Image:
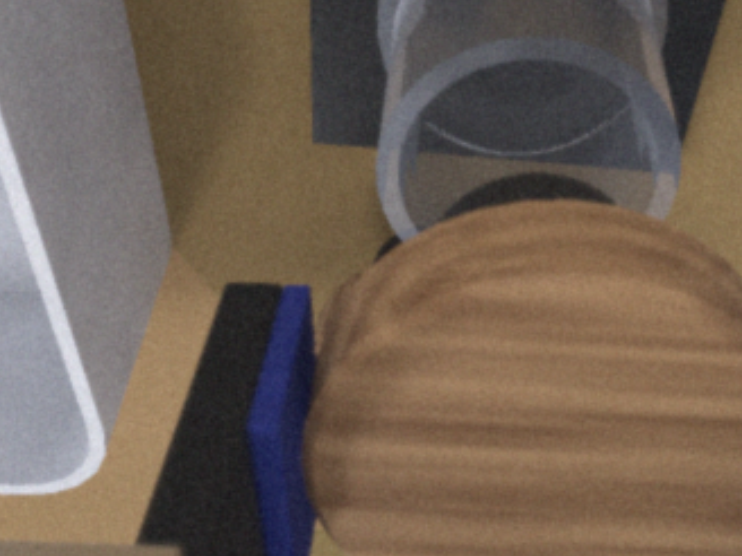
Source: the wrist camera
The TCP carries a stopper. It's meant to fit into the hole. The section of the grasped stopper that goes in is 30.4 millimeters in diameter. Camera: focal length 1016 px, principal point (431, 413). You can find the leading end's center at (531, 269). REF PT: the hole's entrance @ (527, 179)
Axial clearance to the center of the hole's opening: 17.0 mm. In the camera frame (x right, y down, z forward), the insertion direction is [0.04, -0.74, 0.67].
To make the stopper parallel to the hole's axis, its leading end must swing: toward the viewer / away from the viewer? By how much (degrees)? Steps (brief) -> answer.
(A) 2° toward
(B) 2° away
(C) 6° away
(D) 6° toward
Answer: If it were straight, the stopper would be seen about 40° from end-on
It's seen about 34° from end-on
Its rear end leans 40 - 34 = 6° toward the viewer, so its leading end points away from the viewer
Final answer: D

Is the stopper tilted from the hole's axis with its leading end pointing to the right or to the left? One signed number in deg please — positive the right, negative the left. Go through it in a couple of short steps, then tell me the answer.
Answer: Leading end at (531, 269)
30 mm back along its center line: (546, 463)
If it were straight, that would be at (540, 485)
The difference has a component of 7.2 px to the right
At about 11.35 px/mm, that's 7.2 / 11.35 = 0.6 mm
Its rear end leans asin(0.6 / 30) = 1° that way, so its leading end points to the left
Final answer: -1

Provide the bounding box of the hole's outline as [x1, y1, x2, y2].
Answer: [398, 59, 658, 278]

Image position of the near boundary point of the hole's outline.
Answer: (522, 59)

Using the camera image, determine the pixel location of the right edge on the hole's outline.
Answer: (658, 170)

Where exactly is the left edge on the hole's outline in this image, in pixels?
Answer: (399, 187)

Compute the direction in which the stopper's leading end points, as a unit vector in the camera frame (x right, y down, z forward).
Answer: [0.03, -0.67, 0.74]

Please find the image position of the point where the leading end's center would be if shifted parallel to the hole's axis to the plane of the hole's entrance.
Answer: (527, 177)
